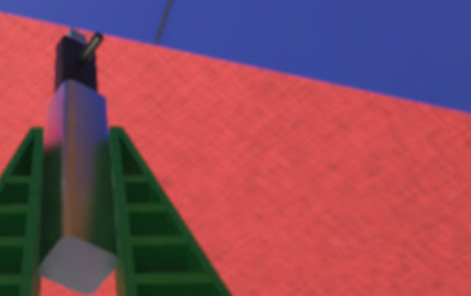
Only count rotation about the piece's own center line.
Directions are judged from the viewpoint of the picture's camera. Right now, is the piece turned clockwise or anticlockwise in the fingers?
Clockwise

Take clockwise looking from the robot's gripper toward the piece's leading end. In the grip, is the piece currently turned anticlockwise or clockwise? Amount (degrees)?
Clockwise, 31°
